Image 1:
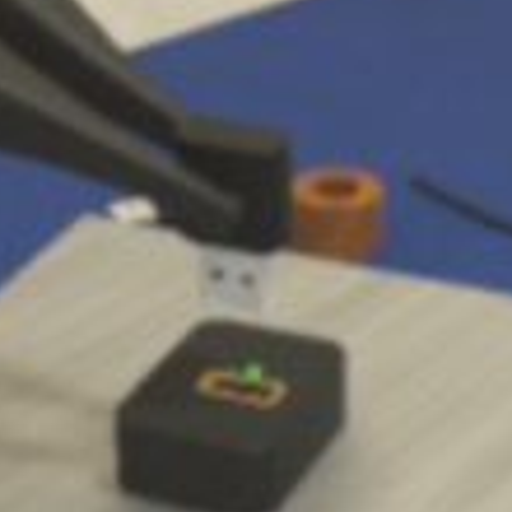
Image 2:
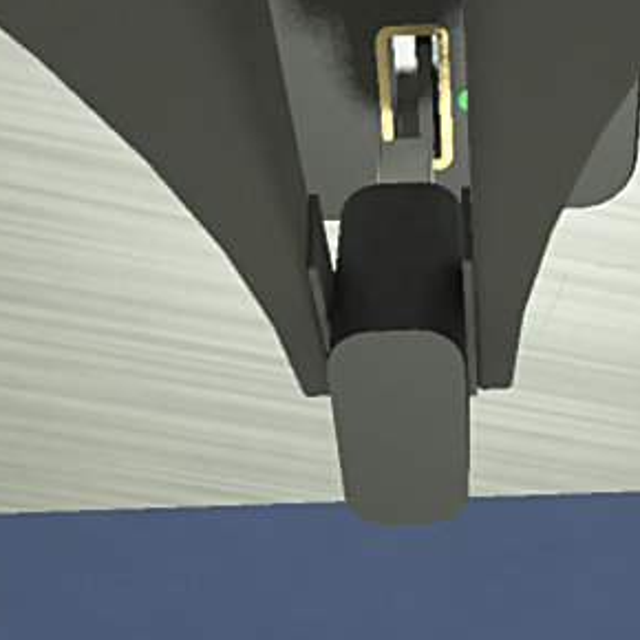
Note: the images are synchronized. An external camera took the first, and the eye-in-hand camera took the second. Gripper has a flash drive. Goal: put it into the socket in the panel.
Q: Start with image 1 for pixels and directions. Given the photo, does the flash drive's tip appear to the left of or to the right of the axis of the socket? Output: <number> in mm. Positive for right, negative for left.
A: 0
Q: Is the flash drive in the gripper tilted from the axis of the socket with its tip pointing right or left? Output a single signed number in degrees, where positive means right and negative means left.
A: 0
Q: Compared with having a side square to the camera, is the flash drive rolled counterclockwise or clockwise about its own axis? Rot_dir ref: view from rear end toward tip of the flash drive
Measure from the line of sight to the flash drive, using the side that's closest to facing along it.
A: Clockwise
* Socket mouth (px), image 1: (241, 387)
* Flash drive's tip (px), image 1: (238, 300)
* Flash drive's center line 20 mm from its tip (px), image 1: (234, 195)
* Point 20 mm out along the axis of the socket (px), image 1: (238, 286)
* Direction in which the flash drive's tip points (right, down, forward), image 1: [-0.04, 0.86, 0.51]
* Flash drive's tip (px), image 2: (410, 201)
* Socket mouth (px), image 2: (415, 100)
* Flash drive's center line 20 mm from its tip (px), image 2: (404, 343)
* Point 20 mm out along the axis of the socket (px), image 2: (411, 219)
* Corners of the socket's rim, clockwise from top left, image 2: (385, 37), (437, 34), (442, 159), (395, 162)
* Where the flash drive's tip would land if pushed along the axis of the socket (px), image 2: (414, 100)
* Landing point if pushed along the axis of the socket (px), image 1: (241, 387)
